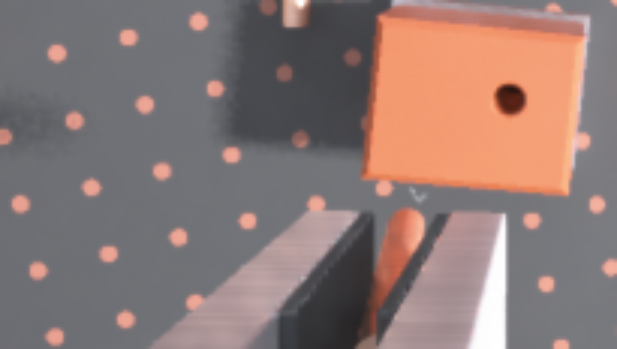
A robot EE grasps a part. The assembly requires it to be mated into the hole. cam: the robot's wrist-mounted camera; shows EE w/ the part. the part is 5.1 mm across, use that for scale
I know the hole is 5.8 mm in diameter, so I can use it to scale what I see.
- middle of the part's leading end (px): x=405, y=226
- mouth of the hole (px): x=508, y=100
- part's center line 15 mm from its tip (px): x=399, y=260
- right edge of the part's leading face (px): x=424, y=225
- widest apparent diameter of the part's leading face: 37 px
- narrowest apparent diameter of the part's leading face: 35 px
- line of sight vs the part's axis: 16°

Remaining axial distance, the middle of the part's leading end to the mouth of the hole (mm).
Hard to tell when looking along the axis: about 20 to 39 mm. A side view would help.
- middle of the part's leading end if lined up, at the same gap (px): x=494, y=147
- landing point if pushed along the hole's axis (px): x=437, y=163

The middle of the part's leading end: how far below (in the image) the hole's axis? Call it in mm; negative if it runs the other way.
+11.0

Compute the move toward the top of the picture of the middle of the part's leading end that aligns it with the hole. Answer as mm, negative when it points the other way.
+11.0

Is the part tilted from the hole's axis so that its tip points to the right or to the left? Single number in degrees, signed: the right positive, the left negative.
-5

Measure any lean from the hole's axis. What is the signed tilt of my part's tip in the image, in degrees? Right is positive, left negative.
-5°

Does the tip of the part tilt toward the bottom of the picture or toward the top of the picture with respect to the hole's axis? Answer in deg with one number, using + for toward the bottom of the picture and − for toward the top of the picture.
+1
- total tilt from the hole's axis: 6°
